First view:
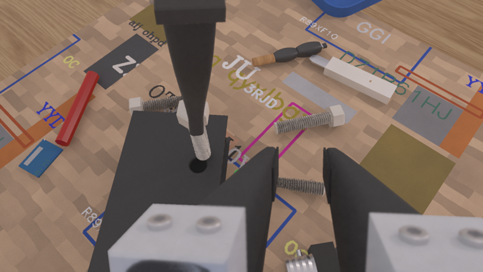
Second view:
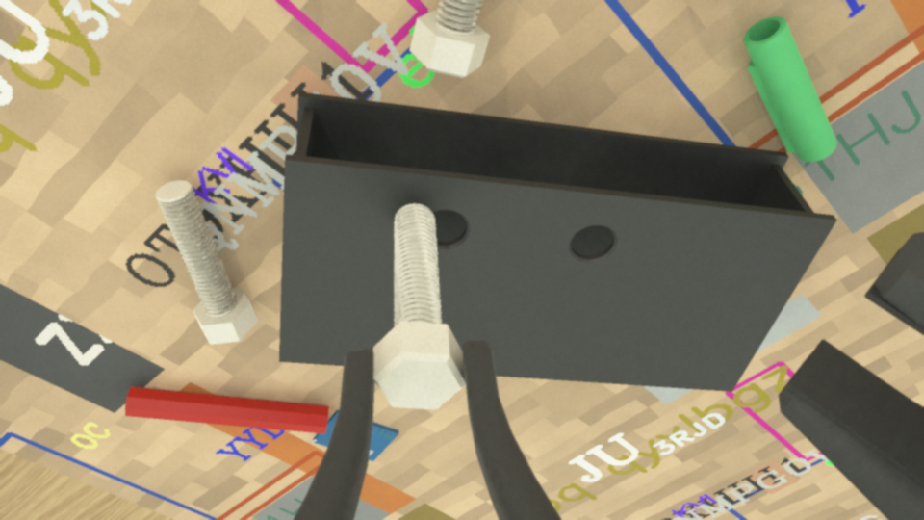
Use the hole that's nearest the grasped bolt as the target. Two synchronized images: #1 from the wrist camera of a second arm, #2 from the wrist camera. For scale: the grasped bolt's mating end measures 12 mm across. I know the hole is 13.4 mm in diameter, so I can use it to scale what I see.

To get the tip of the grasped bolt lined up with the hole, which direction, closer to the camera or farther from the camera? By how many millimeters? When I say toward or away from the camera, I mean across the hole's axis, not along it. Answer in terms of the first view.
Closer, 7.7 mm
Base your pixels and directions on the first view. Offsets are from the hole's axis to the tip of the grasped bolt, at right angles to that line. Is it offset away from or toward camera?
Away
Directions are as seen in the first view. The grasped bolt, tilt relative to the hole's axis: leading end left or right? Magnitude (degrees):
0°
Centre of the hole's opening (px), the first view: (198, 164)
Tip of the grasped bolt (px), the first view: (203, 153)
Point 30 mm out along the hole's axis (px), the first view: (192, 145)
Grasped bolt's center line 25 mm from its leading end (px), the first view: (199, 137)
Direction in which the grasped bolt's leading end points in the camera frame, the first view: [0.02, 0.51, 0.86]
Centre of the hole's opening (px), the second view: (444, 229)
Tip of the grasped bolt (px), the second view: (414, 219)
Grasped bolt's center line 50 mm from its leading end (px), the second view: (418, 343)
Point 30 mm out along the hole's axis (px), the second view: (450, 298)
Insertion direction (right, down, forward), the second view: [-0.07, -0.64, 0.77]
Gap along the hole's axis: 0.1 mm
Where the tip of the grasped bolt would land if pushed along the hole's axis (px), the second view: (414, 218)
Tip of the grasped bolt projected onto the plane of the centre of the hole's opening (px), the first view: (203, 154)
